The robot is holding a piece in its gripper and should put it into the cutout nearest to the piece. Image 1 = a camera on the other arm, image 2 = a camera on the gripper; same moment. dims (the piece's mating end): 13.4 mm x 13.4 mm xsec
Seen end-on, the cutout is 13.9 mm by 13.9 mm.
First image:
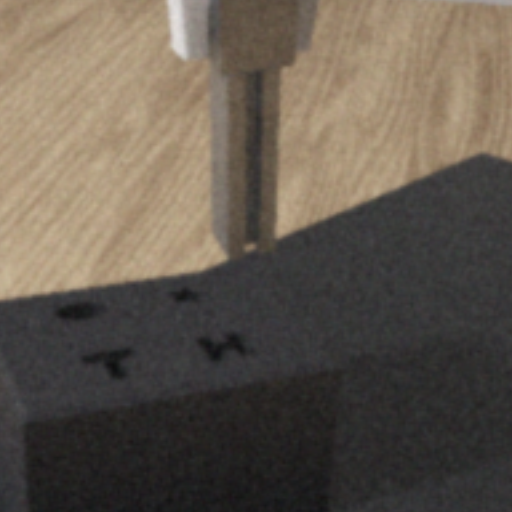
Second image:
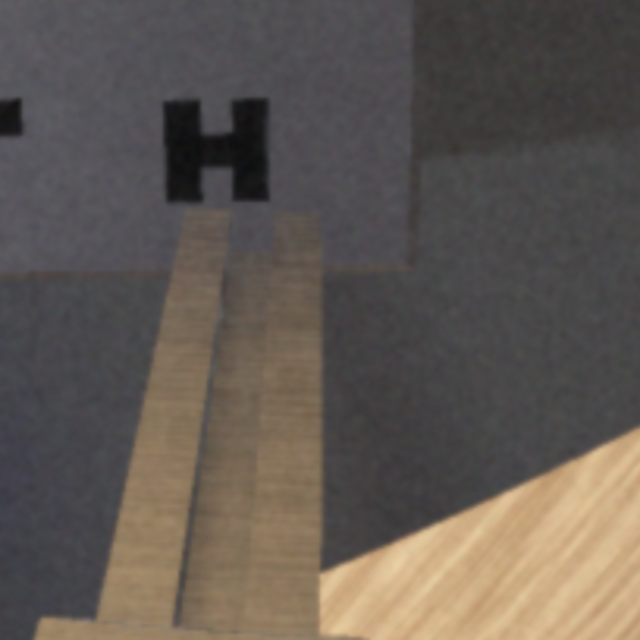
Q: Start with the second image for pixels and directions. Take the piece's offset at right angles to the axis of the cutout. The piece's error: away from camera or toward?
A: Away from the camera.
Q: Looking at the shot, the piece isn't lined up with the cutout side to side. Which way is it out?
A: Right
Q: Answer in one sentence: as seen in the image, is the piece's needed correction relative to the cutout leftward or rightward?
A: Its needed correction is leftward.
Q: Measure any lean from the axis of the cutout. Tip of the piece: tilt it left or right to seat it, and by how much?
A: Left by 7°
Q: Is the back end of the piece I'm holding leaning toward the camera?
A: No.
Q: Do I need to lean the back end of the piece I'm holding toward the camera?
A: Yes.
